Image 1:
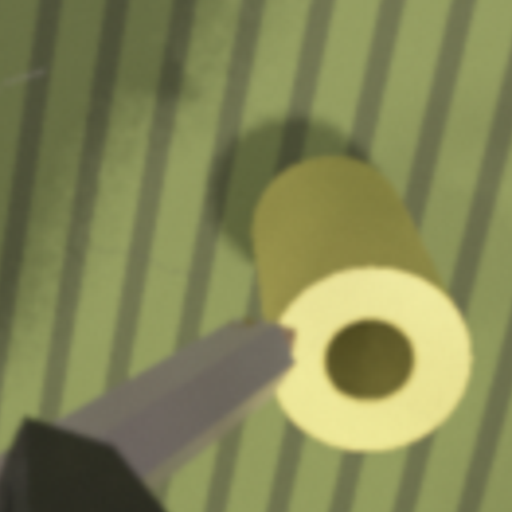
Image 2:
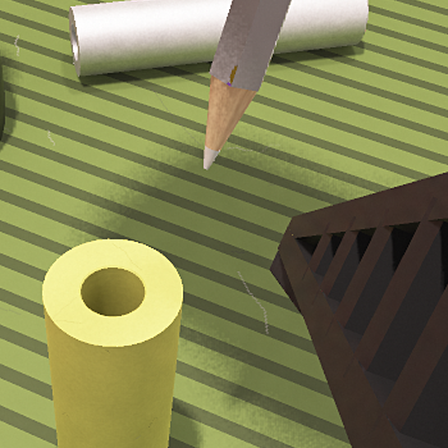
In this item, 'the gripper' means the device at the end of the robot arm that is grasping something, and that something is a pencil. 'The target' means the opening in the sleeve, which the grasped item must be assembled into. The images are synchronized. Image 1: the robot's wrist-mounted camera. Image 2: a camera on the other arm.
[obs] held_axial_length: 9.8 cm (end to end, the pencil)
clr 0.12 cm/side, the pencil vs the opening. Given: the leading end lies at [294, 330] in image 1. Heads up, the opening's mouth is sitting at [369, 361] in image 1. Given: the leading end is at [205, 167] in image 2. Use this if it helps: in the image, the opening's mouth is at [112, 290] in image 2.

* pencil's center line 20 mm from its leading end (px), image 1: [239, 367]
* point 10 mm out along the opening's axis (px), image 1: [378, 391]
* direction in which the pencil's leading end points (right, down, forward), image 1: [0.46, -0.15, 0.88]
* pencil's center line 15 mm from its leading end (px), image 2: [236, 76]
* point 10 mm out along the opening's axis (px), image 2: [112, 250]
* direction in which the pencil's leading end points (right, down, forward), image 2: [-0.26, 0.74, 0.62]
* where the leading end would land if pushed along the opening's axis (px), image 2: [195, 261]
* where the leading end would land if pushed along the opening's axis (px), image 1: [282, 269]
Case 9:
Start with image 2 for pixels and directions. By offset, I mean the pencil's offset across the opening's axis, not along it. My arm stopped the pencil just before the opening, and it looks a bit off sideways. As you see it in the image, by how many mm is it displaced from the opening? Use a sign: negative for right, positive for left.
-14 mm
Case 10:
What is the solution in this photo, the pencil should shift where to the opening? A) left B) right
A
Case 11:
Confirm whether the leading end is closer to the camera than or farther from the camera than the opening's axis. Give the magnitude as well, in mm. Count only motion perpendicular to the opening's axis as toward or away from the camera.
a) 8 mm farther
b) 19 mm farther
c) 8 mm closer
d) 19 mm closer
a
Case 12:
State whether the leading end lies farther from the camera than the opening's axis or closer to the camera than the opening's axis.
farther
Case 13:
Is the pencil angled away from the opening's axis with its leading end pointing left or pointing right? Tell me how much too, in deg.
13 deg left
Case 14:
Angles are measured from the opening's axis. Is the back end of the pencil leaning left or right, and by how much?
Right, 13°
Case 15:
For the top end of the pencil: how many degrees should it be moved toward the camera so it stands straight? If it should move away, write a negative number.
+17°
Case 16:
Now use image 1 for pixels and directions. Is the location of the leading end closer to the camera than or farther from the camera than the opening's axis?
closer
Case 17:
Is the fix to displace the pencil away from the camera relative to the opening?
Yes
